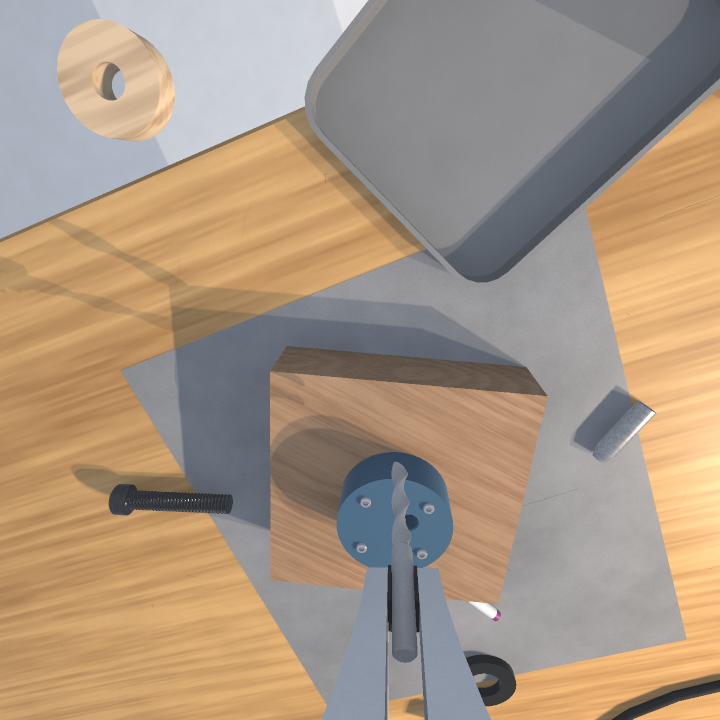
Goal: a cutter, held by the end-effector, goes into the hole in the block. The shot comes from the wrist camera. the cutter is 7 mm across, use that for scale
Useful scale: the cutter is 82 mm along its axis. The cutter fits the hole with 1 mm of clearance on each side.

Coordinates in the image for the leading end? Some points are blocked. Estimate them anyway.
(399, 466)
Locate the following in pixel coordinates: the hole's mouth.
(408, 522)
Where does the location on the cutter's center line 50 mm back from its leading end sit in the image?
(402, 559)
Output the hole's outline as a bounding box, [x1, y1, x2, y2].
[398, 515, 417, 530]
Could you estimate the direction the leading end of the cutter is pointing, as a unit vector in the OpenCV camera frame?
[0.06, -0.41, 0.91]
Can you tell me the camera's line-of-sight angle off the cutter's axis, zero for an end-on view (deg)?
37 degrees
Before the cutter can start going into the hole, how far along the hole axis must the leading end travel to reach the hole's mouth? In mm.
7.0 mm
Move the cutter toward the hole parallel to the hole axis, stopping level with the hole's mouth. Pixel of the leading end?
(399, 457)
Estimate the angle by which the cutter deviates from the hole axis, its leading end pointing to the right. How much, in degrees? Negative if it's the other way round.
0
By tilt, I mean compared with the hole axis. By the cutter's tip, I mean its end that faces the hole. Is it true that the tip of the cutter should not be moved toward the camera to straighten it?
Yes
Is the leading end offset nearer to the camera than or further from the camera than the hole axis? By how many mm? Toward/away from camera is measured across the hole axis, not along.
Nearer, 35.6 mm
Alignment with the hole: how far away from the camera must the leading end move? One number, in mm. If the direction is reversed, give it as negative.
+35.6
